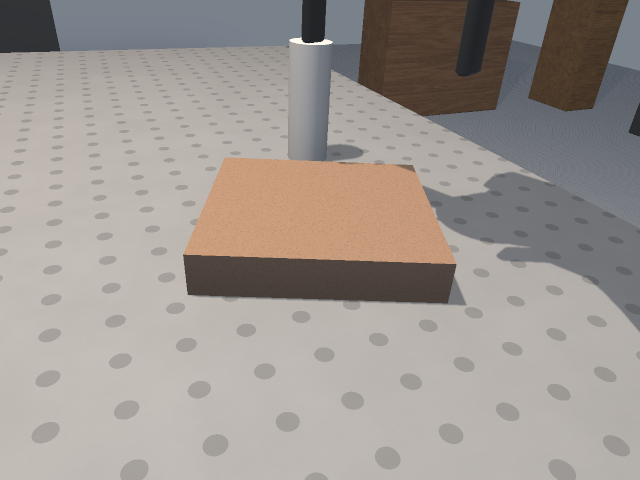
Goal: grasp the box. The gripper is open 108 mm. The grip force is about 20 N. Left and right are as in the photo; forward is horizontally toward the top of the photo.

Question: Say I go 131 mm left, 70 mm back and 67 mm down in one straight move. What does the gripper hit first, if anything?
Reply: Nothing
